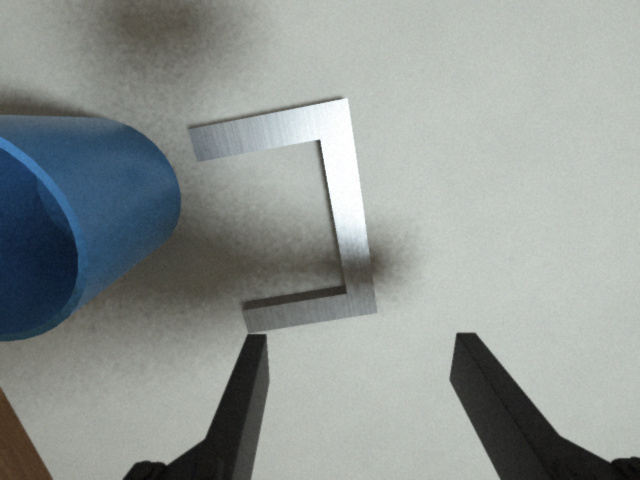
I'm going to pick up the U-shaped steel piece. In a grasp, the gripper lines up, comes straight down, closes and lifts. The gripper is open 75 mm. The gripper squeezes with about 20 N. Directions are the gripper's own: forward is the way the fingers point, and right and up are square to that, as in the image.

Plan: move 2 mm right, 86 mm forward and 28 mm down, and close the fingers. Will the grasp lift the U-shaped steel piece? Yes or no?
No

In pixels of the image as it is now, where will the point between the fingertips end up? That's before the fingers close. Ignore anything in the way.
(347, 308)

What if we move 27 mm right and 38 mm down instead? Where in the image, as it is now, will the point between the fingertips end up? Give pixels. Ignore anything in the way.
(419, 427)

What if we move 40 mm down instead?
(357, 432)

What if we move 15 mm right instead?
(397, 357)

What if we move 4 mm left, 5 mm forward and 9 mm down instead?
(348, 369)

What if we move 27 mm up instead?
(363, 299)

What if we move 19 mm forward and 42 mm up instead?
(358, 243)

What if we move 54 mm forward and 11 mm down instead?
(348, 311)

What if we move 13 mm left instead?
(329, 358)
